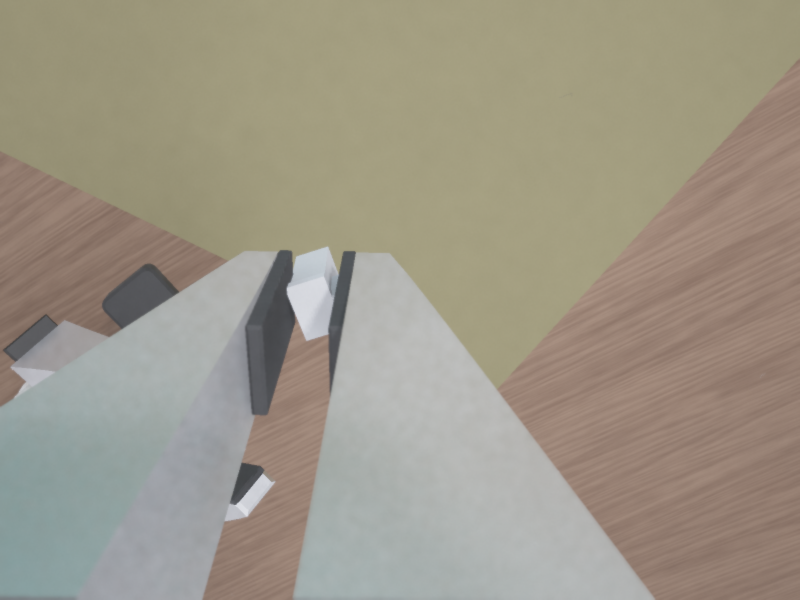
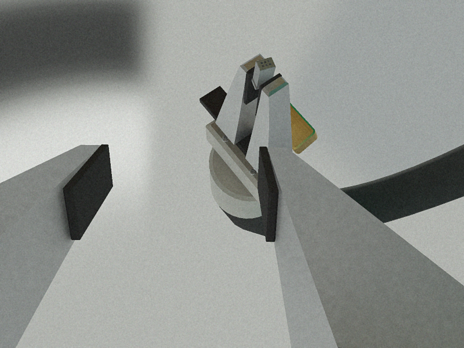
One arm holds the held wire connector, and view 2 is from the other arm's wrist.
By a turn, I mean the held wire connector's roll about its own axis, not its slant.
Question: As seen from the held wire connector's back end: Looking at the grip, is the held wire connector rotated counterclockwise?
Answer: Yes
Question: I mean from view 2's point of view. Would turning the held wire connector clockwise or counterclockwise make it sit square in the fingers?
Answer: Counterclockwise
